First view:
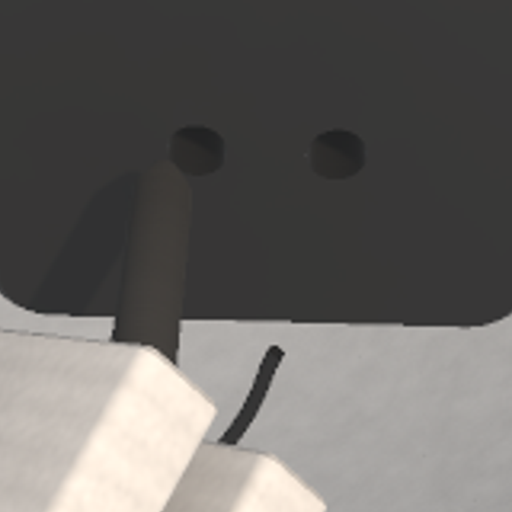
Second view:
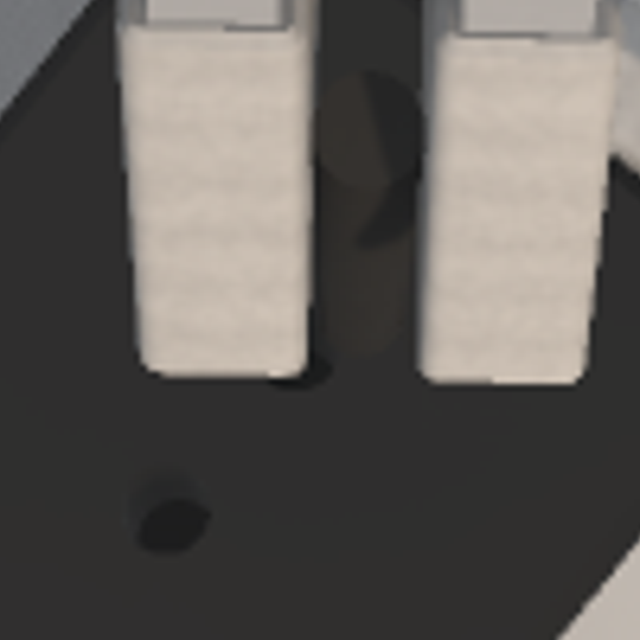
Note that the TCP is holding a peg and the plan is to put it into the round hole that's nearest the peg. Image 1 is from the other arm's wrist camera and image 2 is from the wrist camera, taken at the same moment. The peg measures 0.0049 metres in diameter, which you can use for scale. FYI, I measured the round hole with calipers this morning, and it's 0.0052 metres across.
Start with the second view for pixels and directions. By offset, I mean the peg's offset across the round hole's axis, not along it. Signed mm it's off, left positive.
-3.7 mm
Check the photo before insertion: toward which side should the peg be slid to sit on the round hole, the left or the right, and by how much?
The left, 3.7 mm
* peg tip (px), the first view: [164, 170]
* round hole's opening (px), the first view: [196, 151]
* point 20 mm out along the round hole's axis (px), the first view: [184, 319]
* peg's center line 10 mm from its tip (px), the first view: [154, 255]
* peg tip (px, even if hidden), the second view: [359, 323]
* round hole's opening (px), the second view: [295, 345]
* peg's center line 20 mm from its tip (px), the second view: [364, 226]
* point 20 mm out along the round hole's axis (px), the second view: [287, 261]
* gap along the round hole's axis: 6.1 mm
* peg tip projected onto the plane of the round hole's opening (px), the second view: [359, 346]
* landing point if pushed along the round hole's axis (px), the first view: [168, 122]
